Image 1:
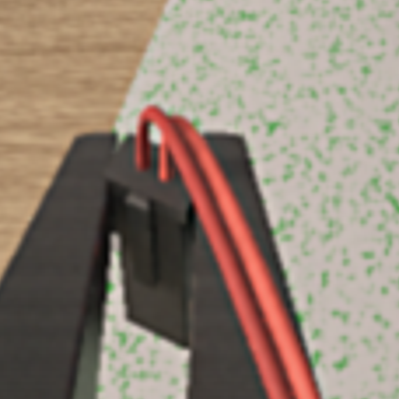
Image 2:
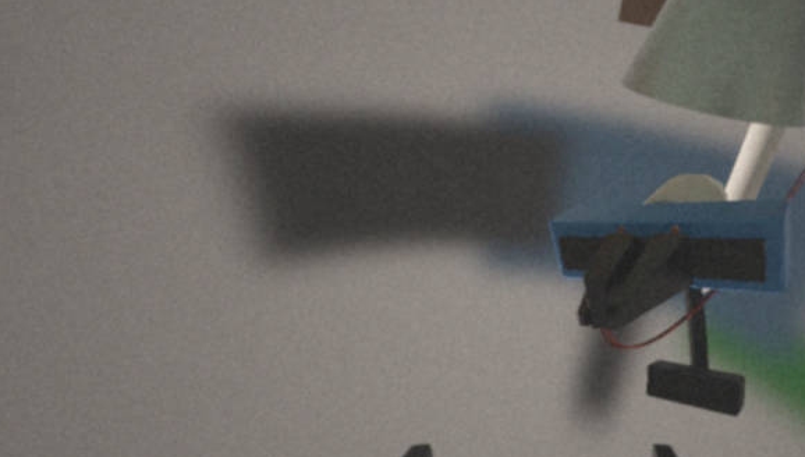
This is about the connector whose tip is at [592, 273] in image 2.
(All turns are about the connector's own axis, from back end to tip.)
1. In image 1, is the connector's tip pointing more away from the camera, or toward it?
Away
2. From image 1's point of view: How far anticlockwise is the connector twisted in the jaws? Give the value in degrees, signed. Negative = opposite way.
-24
